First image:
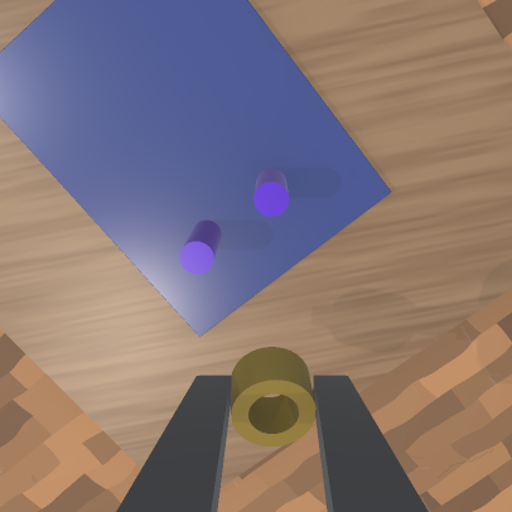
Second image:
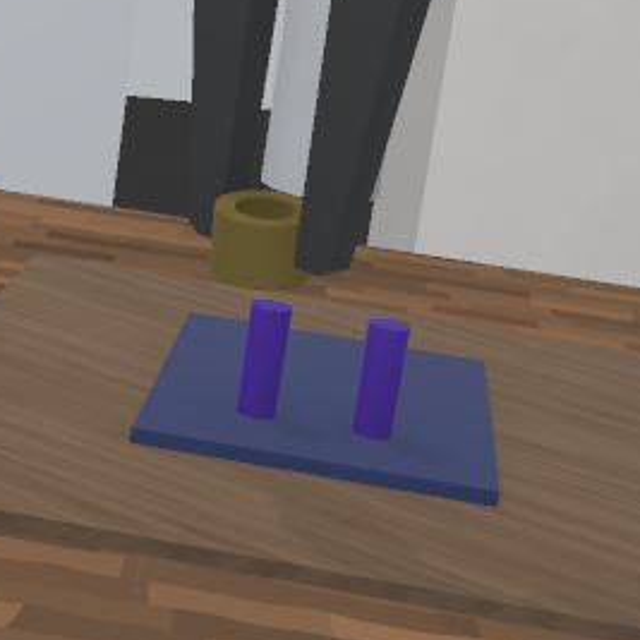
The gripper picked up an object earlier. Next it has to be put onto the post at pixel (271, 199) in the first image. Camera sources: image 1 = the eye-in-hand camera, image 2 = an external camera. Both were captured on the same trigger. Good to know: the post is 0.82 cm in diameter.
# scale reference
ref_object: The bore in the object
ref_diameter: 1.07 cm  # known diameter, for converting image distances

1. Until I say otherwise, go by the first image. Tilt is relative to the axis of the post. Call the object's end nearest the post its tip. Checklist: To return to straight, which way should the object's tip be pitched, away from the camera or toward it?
The tip should be pitched 9° away from the camera.
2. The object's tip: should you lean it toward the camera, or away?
away
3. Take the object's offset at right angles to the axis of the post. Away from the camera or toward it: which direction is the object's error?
Away from the camera.
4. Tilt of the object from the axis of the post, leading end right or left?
Left
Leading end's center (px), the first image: (270, 378)
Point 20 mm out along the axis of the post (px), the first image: (271, 219)
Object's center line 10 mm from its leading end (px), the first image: (273, 408)
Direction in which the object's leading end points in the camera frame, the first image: [-0.07, -0.43, 0.90]
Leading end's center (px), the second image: (260, 271)
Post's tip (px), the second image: (389, 324)
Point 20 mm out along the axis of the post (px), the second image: (406, 223)
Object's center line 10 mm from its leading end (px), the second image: (264, 218)
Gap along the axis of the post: 13.4 mm
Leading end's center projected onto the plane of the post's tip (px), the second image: (249, 343)
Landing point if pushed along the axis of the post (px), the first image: (270, 352)
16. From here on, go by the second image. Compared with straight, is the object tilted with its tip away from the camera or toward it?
It's tilted with its tip away from the camera.
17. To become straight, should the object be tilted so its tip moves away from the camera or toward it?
It should be tilted so its tip moves toward the camera.
